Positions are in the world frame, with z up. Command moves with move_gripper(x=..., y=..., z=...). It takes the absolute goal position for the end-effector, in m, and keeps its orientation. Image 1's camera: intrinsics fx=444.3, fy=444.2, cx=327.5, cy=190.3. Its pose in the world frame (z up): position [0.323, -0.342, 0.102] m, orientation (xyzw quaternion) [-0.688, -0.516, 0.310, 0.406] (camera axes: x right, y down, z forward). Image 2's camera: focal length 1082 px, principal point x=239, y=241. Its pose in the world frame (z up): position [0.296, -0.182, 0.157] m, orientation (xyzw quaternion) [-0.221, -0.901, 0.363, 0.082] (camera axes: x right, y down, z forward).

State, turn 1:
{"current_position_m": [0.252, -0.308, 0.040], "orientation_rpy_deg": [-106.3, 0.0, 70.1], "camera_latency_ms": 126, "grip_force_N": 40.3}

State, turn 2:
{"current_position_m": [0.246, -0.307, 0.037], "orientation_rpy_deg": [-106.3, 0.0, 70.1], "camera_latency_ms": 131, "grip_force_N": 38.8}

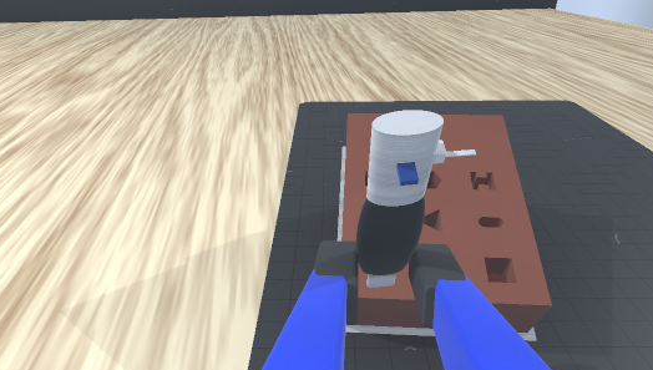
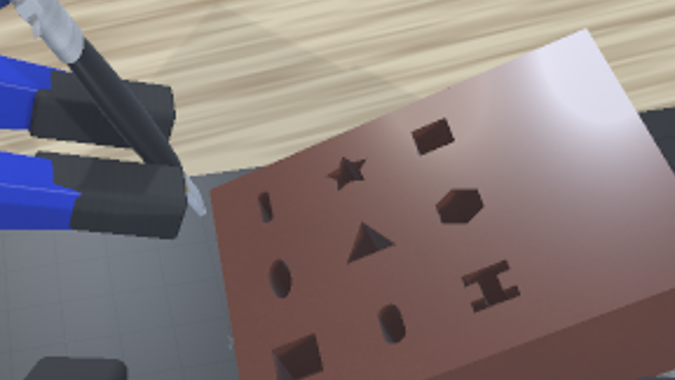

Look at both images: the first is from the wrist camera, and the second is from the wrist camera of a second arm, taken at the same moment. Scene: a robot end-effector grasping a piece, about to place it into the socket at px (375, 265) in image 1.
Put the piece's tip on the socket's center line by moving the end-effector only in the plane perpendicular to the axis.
move_gripper(x=0.238, y=-0.305, z=0.041)
